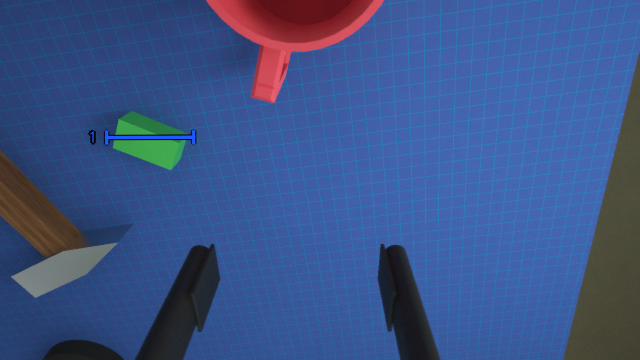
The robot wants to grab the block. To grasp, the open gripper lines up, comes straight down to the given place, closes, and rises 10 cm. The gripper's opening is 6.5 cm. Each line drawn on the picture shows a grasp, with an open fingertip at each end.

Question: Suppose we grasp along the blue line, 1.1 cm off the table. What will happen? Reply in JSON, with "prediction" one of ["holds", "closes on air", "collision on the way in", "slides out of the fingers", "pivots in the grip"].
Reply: {"prediction": "holds"}
